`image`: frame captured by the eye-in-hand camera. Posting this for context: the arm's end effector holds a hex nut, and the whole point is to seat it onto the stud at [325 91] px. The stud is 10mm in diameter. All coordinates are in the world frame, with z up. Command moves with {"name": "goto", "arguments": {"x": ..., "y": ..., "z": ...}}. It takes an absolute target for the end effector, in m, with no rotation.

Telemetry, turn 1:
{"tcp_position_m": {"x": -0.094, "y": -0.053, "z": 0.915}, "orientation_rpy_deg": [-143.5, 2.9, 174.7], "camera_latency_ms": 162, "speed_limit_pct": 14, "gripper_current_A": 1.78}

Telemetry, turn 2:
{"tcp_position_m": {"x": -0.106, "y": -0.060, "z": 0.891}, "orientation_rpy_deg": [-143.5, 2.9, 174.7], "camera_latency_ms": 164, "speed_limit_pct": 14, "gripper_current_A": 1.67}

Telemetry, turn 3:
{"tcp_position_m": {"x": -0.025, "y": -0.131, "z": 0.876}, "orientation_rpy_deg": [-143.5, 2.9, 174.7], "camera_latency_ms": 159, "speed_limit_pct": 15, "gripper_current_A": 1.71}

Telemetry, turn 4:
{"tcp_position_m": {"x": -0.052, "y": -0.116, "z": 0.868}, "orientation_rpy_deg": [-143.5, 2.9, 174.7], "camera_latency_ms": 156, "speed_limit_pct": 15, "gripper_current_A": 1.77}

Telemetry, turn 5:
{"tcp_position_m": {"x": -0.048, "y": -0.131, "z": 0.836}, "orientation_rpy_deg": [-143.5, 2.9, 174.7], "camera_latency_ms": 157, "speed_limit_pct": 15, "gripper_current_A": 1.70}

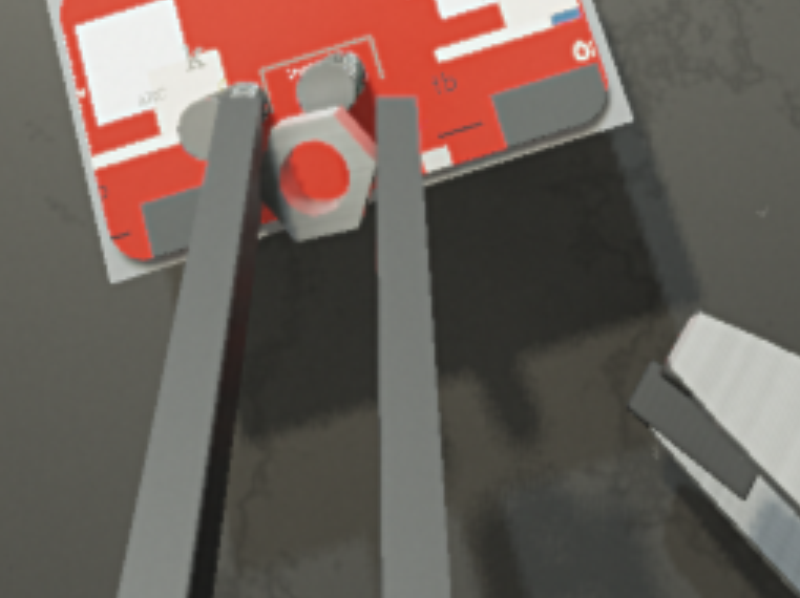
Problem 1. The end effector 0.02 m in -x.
{"name": "goto", "arguments": {"x": -0.068, "y": -0.131, "z": 0.836}}

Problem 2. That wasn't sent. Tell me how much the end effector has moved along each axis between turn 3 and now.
{"x": -0.023, "y": 0.000, "z": -0.040}
